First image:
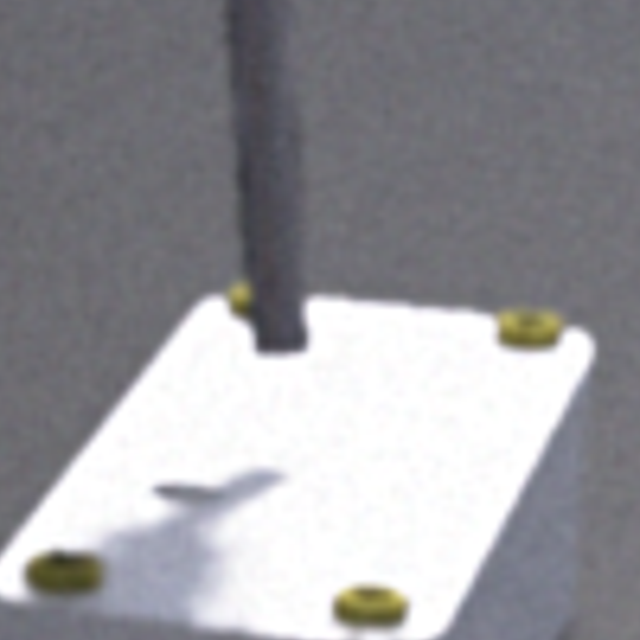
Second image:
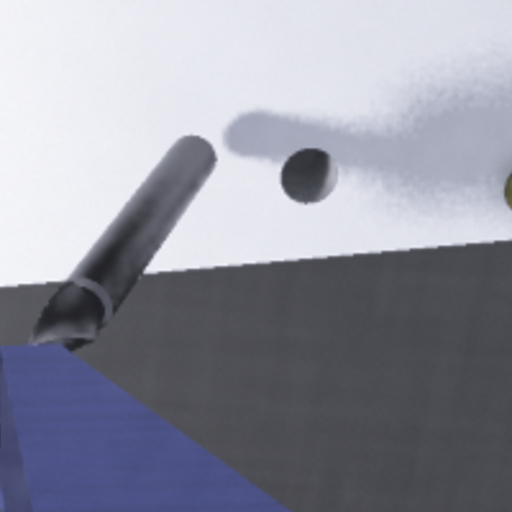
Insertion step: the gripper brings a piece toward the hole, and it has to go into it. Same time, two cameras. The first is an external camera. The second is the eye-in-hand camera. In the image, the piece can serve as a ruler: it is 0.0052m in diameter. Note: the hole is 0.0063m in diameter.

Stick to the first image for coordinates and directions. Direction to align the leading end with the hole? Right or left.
left
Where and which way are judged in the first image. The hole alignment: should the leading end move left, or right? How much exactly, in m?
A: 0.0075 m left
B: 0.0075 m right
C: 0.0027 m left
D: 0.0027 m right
A
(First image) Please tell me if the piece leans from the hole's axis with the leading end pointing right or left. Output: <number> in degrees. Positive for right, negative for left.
6.2
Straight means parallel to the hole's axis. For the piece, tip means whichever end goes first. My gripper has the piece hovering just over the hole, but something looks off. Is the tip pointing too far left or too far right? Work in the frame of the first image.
Too far right.
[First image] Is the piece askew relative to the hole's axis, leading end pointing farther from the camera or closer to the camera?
closer
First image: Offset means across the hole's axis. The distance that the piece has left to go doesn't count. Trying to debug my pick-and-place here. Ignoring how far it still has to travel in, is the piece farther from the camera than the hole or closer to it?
Farther
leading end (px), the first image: [282, 359]
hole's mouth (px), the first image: [183, 491]
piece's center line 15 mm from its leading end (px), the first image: [269, 174]
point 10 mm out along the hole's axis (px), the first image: [187, 371]
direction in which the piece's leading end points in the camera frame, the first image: [0.07, 1.00, 0.01]
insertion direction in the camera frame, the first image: [-0.05, 0.94, 0.35]
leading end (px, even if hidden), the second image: [194, 156]
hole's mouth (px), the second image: [309, 176]
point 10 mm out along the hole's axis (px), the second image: [319, 195]
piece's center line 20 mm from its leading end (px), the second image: [134, 236]
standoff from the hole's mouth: 0.0078 m
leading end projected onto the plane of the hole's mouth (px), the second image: [192, 143]
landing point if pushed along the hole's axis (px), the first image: [277, 450]
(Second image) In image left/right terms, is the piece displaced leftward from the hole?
Yes
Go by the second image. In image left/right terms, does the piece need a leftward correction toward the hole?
No
